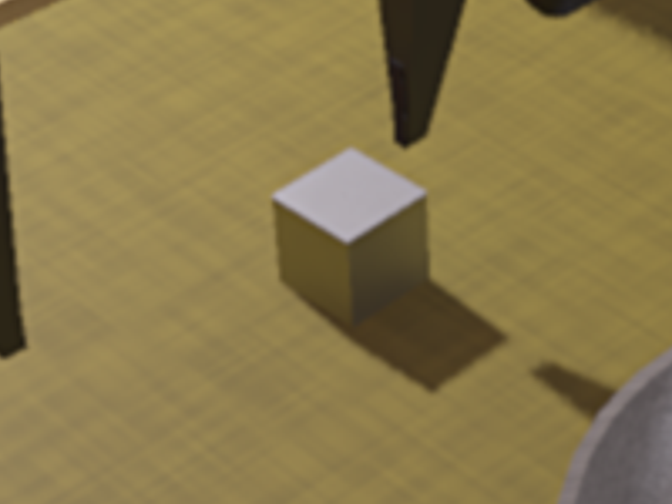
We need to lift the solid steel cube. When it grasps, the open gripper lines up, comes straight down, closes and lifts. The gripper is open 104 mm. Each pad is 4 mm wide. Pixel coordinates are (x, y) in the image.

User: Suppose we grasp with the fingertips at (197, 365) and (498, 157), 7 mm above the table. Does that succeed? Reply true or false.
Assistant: true
